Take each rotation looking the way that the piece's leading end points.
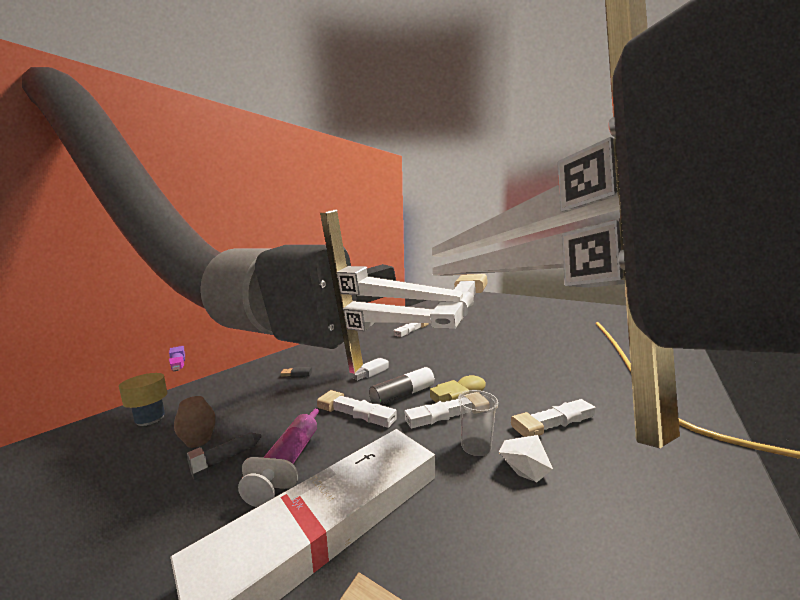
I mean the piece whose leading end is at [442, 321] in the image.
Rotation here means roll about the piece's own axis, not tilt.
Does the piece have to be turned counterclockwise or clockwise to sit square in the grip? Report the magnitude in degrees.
counterclockwise, 4.9 degrees
